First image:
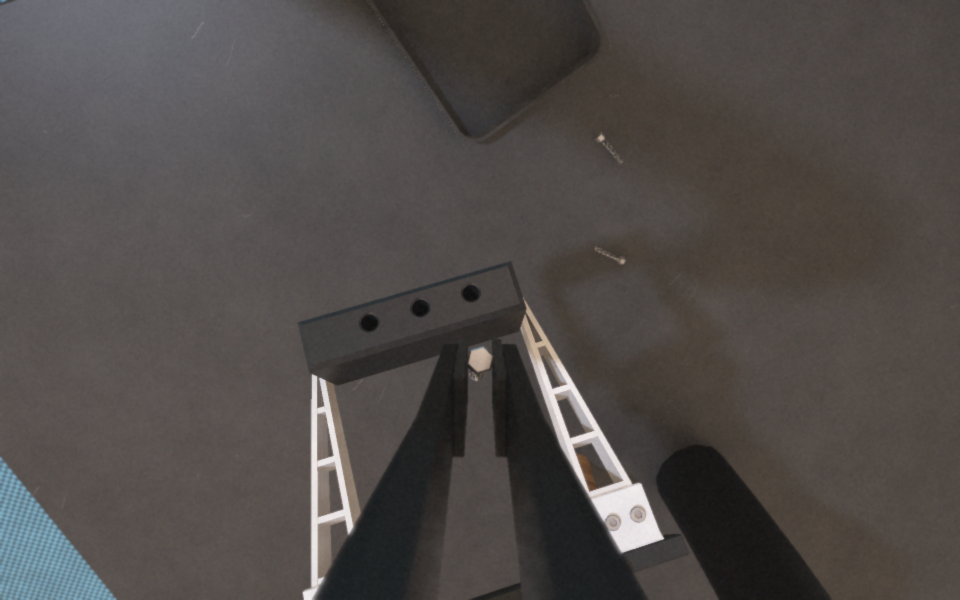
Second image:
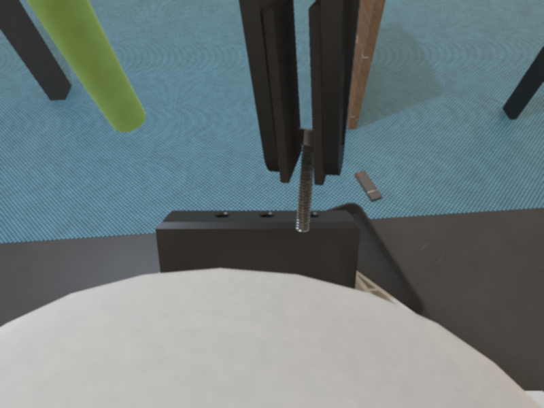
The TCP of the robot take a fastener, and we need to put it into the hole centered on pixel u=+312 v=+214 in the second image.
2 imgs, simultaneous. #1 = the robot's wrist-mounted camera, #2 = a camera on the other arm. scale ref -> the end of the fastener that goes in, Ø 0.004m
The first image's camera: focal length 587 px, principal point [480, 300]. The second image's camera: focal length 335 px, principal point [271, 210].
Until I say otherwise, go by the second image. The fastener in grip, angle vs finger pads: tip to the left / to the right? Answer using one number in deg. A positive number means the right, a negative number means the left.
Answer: -2
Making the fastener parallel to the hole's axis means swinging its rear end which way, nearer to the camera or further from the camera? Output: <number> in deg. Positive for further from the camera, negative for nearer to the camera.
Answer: 0
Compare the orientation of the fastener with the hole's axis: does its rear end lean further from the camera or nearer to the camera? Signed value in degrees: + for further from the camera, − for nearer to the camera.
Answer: 0
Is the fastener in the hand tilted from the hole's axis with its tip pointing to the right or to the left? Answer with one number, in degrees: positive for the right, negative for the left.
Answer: -2
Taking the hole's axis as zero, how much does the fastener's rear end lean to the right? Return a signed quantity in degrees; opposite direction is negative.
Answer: 2
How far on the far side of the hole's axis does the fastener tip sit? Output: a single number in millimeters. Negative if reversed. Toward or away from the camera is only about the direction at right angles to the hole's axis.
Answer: -26.2
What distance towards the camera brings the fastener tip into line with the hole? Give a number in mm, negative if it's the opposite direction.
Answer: -26.2
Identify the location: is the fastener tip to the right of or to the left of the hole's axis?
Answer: left
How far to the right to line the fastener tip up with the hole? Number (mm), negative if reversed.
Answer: 2.9
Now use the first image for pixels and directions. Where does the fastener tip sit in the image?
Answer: [476, 374]
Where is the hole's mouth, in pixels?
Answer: [470, 292]
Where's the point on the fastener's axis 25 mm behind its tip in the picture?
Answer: [479, 362]
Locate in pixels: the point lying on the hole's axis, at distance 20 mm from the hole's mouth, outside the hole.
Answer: [469, 274]
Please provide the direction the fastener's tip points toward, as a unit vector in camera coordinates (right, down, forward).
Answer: [-0.04, 0.25, 0.97]
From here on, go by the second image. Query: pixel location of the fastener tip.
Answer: [302, 229]
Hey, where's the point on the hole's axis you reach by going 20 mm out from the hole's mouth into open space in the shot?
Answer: [314, 160]
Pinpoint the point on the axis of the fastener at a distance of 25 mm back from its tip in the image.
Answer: [309, 143]
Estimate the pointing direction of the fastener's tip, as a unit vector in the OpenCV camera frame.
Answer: [-0.04, 0.95, 0.32]
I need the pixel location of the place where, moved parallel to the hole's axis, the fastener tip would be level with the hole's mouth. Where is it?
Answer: [302, 242]
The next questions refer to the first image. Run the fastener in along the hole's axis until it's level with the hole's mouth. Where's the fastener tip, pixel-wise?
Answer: [476, 375]
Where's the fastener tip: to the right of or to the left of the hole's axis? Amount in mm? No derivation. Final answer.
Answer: right, 1.7 mm
